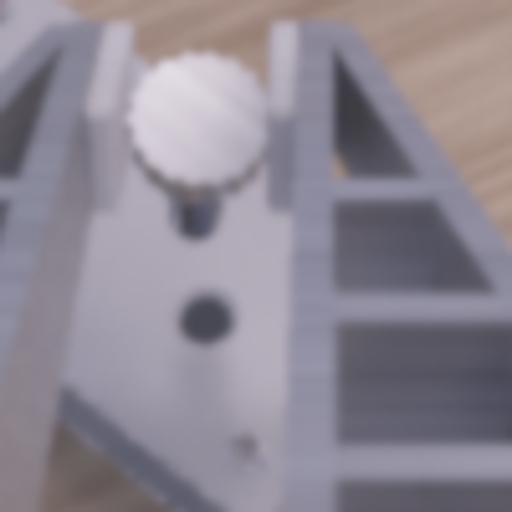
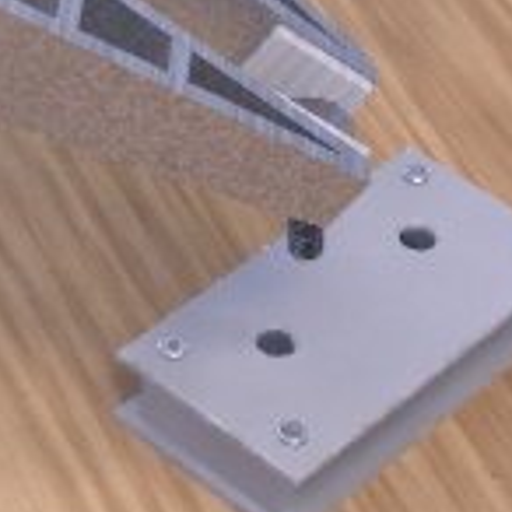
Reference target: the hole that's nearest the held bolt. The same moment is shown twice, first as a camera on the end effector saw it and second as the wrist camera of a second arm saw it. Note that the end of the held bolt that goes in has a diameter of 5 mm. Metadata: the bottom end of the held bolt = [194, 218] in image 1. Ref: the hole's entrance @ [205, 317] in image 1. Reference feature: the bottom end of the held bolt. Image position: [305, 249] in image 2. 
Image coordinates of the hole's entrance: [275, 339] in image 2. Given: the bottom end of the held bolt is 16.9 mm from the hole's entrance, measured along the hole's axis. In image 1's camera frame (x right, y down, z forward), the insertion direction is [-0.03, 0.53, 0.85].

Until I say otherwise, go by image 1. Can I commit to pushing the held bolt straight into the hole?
No. Tilt the held bolt's rear end 2.7° left and 6.0° away from the camera, pivoting on its lower end. Shift the held bolt 2.4 mm toward the camera. Then push it straight in.
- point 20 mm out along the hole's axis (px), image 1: [200, 225]
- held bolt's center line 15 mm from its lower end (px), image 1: [199, 153]
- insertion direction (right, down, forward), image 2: [-0.05, 0.68, 0.73]
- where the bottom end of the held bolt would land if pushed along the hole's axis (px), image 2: [292, 338]
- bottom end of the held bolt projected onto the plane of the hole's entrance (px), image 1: [199, 295]
